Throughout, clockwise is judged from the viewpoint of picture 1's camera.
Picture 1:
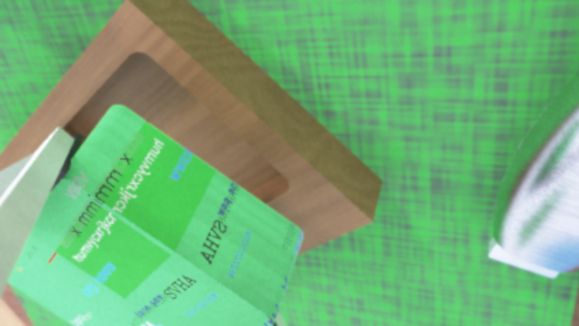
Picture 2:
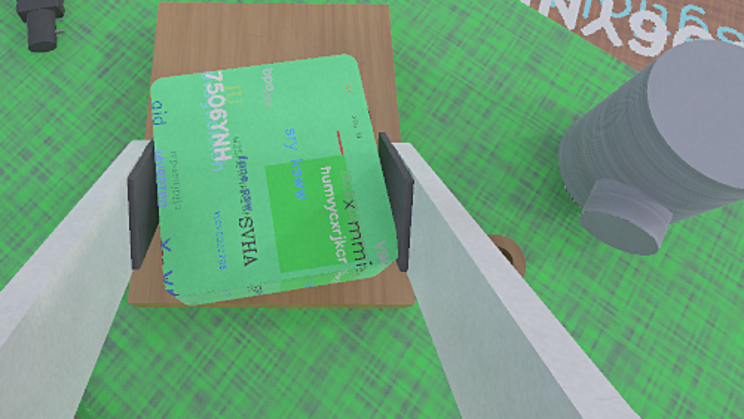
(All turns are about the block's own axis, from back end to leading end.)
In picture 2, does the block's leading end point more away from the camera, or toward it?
away
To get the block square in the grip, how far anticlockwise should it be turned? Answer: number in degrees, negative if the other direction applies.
-9
